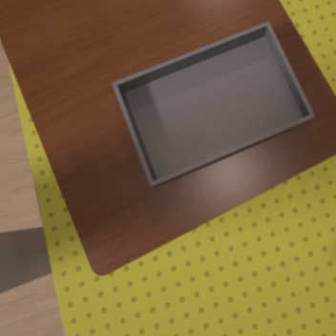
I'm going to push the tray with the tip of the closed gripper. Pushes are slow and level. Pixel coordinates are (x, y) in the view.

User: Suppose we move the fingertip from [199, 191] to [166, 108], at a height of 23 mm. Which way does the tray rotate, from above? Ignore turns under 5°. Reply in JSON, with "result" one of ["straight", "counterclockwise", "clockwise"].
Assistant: {"result": "clockwise"}
